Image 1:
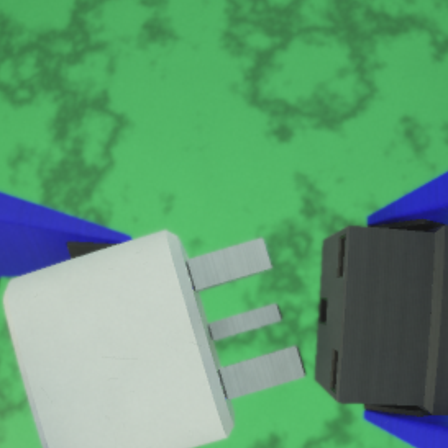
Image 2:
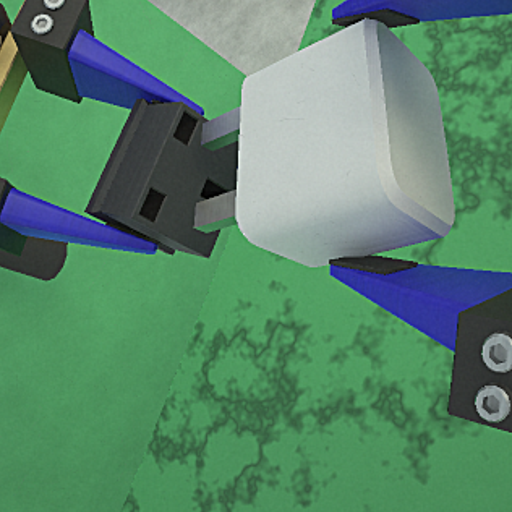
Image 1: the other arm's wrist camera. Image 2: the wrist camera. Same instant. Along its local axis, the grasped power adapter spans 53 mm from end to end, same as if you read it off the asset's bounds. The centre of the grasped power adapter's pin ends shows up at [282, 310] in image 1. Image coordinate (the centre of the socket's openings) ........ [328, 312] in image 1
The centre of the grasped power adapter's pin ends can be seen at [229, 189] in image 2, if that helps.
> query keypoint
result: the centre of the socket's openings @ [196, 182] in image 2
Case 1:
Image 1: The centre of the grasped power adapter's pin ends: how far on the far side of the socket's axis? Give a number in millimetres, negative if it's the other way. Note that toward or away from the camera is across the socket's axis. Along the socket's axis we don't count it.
4
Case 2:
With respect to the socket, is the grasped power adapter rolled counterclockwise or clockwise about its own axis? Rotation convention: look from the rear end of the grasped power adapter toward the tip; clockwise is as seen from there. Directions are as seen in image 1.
Counterclockwise
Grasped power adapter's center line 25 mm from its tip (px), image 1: [169, 343]
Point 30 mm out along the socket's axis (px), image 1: [183, 303]
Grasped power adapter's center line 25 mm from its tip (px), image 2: [308, 162]
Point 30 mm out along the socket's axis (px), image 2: [276, 188]
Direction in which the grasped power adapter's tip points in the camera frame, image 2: [-0.71, 0.30, 0.63]
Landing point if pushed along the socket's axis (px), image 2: [207, 187]
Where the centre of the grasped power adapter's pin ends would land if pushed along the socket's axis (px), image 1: [325, 312]
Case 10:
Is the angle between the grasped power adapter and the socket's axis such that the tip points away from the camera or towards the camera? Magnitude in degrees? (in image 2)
Towards, 7.4°
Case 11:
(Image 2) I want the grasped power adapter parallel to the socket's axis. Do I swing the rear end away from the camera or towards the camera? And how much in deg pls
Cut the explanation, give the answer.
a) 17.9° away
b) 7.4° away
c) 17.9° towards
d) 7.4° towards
d
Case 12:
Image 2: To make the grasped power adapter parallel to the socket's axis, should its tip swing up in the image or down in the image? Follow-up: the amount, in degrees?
Up, 18.5°
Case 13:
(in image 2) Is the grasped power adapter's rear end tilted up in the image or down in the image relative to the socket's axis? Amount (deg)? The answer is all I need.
Up, 18.5°
